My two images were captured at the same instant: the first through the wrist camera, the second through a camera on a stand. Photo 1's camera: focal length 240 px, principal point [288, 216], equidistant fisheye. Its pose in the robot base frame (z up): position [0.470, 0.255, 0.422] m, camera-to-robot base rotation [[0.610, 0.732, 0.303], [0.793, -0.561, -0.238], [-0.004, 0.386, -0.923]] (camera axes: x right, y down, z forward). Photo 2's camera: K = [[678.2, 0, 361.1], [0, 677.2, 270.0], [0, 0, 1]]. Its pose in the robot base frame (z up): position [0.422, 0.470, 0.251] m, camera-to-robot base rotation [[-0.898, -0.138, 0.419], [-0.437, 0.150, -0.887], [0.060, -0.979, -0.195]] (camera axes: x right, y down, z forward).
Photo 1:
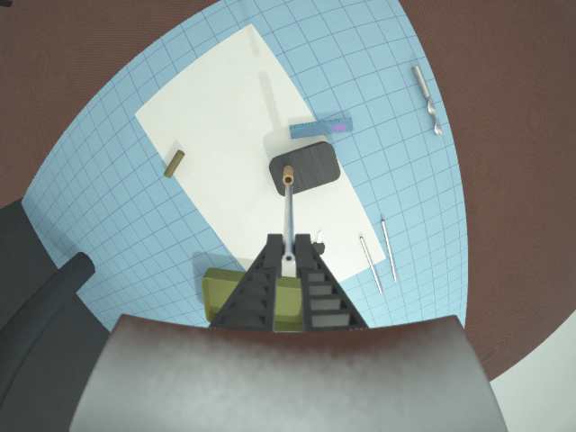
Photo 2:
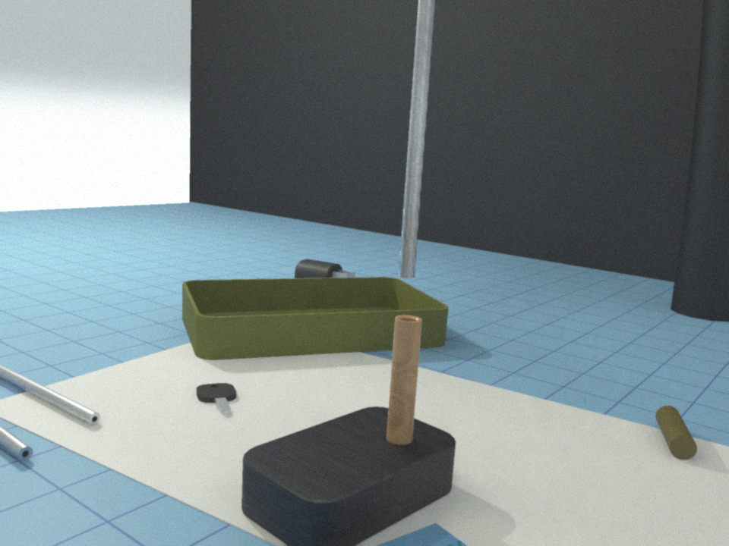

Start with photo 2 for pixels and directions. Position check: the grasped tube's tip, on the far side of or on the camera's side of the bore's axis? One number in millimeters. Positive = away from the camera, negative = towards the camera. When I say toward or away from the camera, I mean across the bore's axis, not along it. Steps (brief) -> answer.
Photo 2: tip at [406, 276], bore at [408, 318]
Photo 1: tip at [289, 186], bore at [288, 180]
Let g be the gap along the axis, d the offset away from photo 2's camera, and s the offset to the right in photo 2
s ≈ -2.1 mm
In photo 2 it looks 17.0 mm out along the axis: 0.97 g + 0.26 d = 17.0
In photo 1 it looks 6.7 mm out along the axis: 0.24 g + 0.84 d - 0.49 s = 6.7
Solving: g = 17.0 mm, d = 1.9 mm
Answer: 1.9
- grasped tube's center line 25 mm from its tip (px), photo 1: [288, 194]
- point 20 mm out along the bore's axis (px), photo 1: [288, 185]
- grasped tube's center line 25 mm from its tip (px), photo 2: [411, 216]
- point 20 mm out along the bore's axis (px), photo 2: [412, 271]
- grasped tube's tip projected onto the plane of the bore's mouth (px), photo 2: [403, 317]
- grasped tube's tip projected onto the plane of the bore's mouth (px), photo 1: [289, 182]

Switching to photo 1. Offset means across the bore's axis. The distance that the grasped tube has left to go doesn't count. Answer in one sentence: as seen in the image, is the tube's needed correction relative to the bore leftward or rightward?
Its needed correction is leftward.
